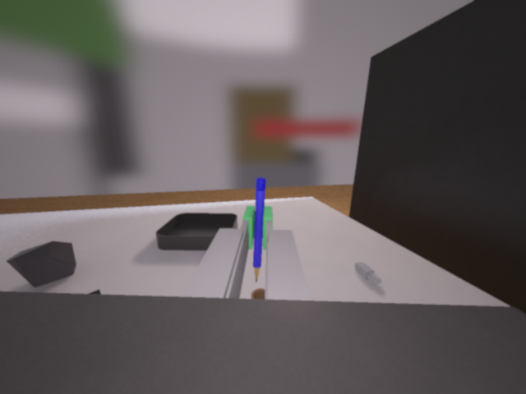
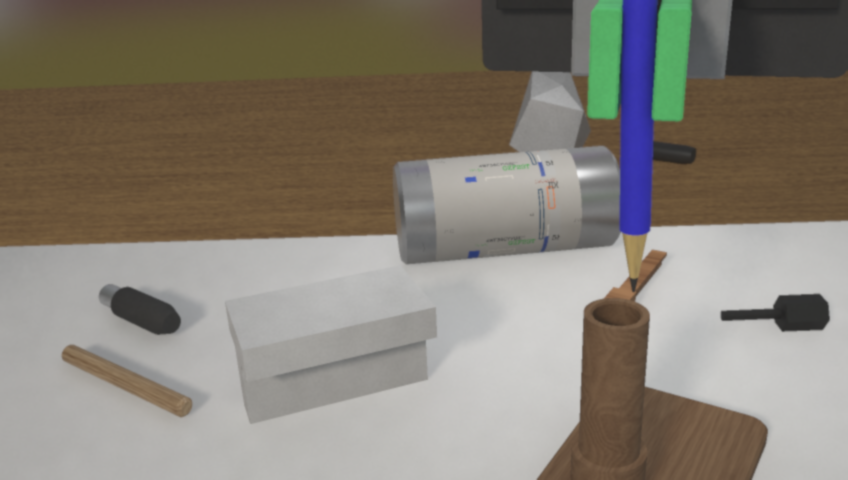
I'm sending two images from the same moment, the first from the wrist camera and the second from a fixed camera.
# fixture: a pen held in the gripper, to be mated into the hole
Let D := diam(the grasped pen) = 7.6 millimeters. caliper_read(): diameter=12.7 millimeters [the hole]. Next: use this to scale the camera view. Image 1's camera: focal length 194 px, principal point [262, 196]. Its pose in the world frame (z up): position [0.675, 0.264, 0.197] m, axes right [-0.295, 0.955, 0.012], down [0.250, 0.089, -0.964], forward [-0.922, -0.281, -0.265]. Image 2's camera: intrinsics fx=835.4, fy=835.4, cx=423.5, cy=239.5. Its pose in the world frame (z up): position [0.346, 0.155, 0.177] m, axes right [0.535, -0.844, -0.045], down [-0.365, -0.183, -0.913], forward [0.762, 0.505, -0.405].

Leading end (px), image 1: [256, 282]
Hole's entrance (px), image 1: [260, 295]
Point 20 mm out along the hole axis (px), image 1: [260, 276]
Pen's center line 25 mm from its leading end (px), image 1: [257, 258]
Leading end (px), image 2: [633, 291]
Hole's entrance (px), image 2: [616, 313]
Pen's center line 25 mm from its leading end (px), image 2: [635, 201]
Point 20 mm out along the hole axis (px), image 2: [620, 245]
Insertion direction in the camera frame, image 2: [0.04, 0.91, 0.41]
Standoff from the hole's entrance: 9.4 mm
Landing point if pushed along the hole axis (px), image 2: [631, 323]
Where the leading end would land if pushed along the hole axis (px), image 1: [256, 291]
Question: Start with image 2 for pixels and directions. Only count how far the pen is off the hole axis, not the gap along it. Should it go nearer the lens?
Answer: No
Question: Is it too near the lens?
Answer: Yes
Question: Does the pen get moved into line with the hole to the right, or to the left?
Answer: left
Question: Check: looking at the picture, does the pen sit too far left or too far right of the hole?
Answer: Too far right
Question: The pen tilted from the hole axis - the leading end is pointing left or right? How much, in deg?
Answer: 2° right
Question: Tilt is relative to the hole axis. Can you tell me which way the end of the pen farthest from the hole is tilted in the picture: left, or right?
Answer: Left
